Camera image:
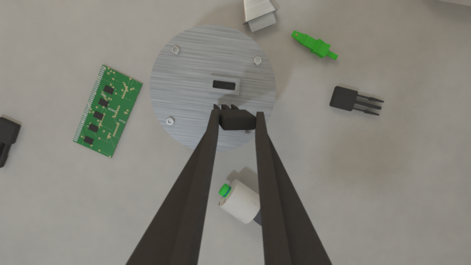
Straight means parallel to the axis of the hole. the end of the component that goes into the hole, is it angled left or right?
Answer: left
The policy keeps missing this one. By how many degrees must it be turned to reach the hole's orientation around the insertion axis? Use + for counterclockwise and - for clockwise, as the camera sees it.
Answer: -5°
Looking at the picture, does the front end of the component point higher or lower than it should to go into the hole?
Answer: higher
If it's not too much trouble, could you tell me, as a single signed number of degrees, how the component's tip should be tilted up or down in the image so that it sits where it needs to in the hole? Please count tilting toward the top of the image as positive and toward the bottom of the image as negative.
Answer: -5°
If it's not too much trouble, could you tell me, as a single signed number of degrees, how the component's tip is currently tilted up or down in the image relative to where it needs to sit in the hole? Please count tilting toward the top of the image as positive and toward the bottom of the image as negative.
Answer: +5°
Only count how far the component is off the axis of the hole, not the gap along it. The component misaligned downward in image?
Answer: Yes
